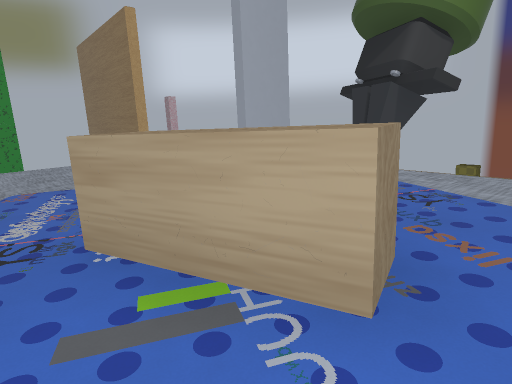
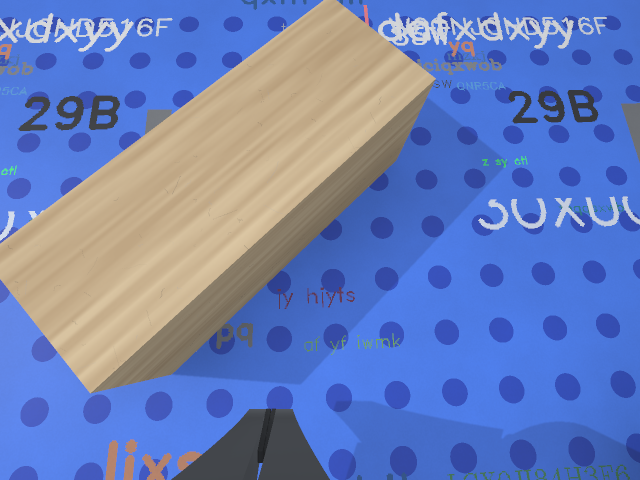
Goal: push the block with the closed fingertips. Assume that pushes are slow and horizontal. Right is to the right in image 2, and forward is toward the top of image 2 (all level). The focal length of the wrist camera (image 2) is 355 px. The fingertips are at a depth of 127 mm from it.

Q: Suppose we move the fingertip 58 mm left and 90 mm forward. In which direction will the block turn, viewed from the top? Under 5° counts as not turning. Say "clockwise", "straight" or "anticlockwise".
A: clockwise

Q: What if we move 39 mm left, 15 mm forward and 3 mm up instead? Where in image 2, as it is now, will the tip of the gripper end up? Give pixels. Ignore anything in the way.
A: [162, 369]

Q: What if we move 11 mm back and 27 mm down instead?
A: [277, 430]
